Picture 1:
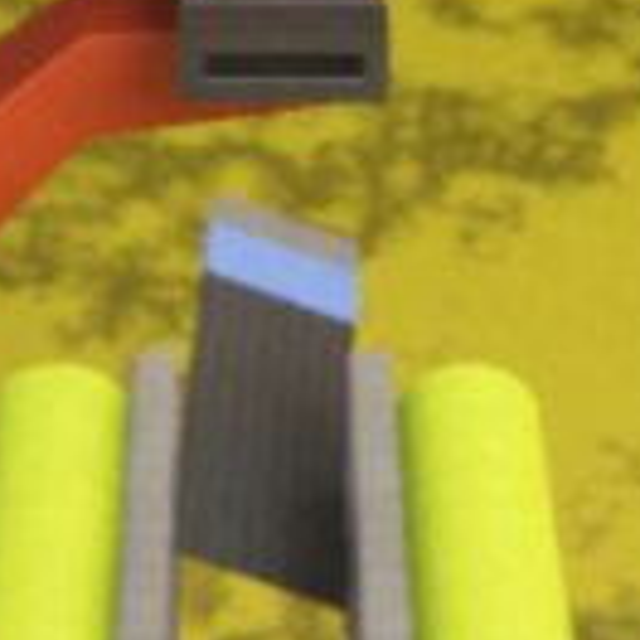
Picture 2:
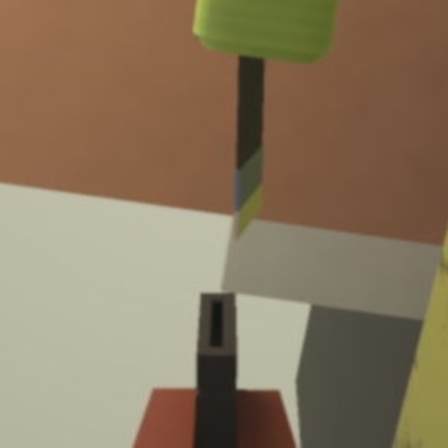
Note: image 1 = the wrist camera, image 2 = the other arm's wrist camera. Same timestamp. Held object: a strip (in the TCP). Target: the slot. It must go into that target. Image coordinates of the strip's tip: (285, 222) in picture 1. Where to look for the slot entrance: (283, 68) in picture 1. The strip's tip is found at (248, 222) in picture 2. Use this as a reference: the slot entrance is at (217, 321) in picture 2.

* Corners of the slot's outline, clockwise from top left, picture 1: (204, 57), (362, 57), (361, 78), (204, 78)
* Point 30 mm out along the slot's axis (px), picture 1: (287, 282)
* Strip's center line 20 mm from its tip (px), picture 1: (271, 386)
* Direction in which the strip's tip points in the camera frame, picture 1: [0.05, -0.39, 0.92]
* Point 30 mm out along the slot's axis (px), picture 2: (221, 121)
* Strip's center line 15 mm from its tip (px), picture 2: (250, 122)
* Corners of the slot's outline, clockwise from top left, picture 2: (212, 299), (223, 299), (223, 345), (211, 345)
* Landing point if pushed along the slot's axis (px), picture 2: (245, 321)
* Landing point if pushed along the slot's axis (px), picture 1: (283, 119)

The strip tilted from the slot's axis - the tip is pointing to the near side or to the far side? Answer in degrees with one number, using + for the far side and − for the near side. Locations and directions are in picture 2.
3

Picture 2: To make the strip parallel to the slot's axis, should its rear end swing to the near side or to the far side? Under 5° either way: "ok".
ok

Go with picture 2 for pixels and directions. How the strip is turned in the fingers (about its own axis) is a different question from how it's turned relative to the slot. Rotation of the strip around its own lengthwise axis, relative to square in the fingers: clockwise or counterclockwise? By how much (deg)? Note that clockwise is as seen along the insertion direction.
Clockwise, 21°

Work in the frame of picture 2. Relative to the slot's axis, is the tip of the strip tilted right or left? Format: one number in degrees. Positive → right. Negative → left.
0

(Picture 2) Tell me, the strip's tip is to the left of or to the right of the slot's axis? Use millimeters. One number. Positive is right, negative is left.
4.1

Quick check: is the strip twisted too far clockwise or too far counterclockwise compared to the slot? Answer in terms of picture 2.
clockwise
